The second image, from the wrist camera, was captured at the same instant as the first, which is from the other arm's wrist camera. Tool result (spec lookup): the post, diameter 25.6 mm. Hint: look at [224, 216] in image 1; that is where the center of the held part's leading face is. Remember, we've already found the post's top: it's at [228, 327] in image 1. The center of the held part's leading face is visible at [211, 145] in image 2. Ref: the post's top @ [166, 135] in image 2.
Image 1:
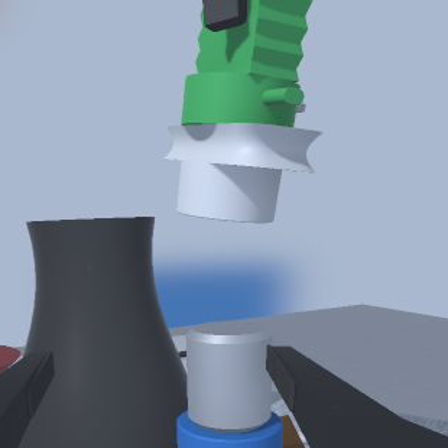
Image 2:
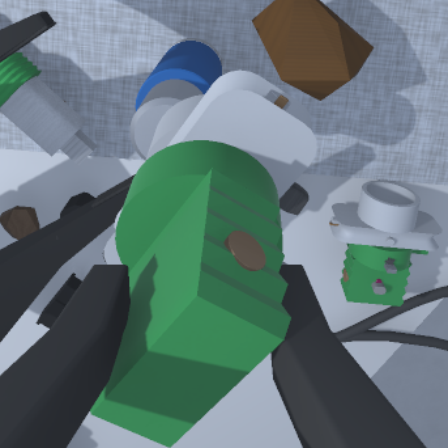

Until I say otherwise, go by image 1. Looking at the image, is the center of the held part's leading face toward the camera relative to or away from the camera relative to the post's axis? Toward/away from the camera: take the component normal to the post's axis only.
Away

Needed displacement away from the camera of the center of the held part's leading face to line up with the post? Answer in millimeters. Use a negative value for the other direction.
-19

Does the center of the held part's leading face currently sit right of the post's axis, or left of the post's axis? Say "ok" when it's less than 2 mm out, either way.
ok

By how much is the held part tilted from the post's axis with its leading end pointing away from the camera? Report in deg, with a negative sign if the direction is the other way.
5.1

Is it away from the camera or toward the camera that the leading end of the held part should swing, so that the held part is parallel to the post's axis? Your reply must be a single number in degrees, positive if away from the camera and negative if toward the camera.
-5.1

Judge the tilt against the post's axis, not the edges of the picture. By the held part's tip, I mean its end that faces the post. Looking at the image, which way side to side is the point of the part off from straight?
Left
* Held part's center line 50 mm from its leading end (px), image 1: [248, 33]
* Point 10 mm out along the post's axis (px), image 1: [228, 294]
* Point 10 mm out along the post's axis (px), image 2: [161, 146]
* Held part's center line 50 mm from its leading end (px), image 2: [192, 296]
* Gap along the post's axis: 32 mm
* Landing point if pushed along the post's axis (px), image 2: [216, 109]
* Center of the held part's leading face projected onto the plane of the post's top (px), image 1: [225, 316]
